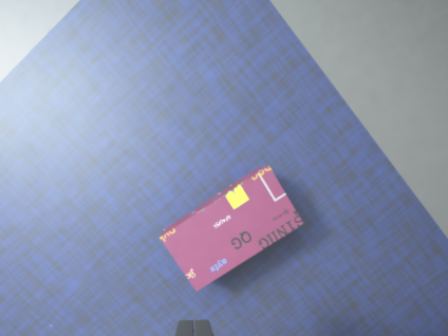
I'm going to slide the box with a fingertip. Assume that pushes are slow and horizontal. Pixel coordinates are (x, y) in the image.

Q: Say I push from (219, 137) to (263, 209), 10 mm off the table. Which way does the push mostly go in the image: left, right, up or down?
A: down

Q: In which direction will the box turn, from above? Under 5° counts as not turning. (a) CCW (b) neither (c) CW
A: c
